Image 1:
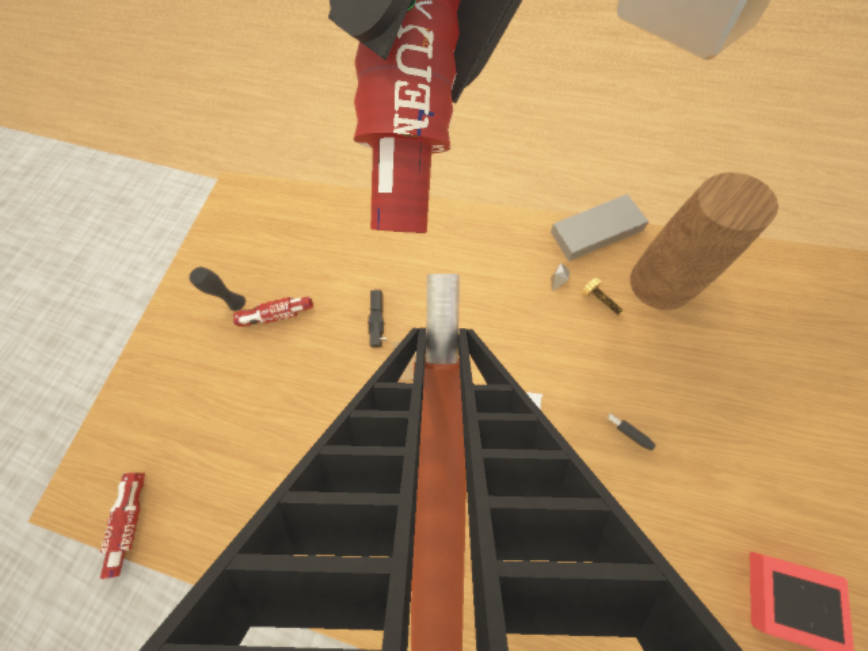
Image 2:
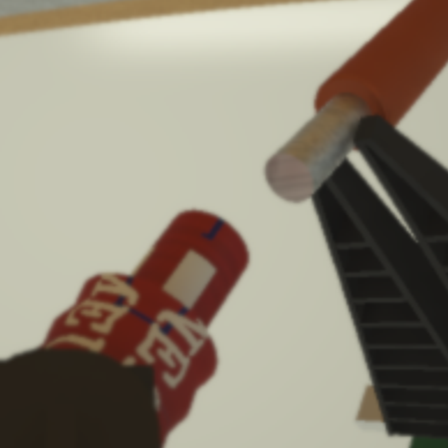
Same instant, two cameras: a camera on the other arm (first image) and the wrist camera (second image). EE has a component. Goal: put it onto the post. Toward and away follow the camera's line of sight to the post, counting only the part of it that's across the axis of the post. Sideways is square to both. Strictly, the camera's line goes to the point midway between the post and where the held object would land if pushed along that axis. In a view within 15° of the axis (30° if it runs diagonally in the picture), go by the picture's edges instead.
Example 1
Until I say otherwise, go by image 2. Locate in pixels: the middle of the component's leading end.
(210,243)

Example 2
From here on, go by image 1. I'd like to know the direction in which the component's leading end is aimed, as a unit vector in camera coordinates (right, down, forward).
[-0.07, 0.97, 0.23]

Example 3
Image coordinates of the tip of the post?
(443,274)

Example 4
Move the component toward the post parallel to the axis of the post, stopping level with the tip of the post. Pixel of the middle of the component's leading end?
(398,273)

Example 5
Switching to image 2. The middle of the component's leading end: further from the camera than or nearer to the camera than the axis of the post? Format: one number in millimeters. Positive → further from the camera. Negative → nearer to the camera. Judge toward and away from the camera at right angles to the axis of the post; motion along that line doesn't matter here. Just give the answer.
11.3

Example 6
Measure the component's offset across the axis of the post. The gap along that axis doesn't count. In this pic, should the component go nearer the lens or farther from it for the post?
Nearer

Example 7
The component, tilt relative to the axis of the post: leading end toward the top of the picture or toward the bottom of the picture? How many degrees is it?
Up, 8.4 degrees

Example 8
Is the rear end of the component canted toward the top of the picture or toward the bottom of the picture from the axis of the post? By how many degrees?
Down, 8.4 degrees

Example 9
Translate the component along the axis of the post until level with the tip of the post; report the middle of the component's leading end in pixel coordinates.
(244,210)

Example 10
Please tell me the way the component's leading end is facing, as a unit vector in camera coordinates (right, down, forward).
[0.53, -0.59, 0.61]

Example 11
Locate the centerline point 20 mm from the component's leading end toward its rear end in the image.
(142,338)

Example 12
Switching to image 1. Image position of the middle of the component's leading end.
(398,231)

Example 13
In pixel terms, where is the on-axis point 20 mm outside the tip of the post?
(445,190)

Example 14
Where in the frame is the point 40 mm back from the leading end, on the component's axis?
(407,35)

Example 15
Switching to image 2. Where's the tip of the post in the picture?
(288,178)
